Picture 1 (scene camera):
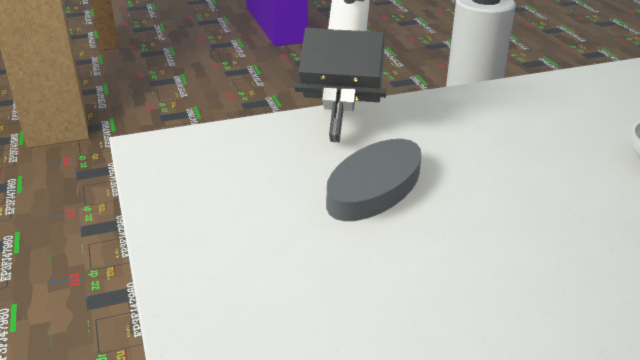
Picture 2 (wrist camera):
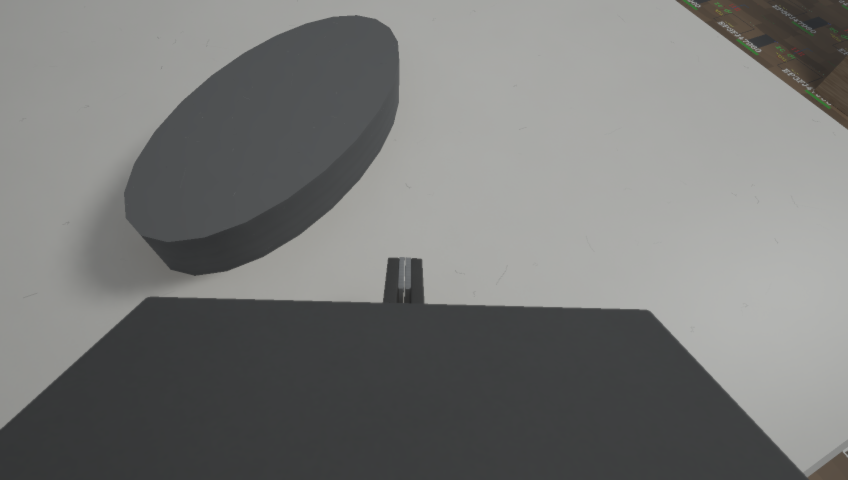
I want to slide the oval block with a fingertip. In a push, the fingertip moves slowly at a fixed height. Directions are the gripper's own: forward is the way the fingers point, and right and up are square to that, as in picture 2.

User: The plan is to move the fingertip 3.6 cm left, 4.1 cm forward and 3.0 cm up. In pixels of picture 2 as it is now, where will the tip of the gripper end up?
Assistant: (311, 158)

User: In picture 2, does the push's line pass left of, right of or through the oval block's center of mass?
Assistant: Through it

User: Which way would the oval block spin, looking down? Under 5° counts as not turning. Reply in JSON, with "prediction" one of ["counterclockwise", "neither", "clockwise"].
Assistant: {"prediction": "neither"}

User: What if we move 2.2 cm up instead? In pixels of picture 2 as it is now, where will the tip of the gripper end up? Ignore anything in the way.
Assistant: (406, 217)

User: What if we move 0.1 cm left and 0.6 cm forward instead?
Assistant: (401, 275)
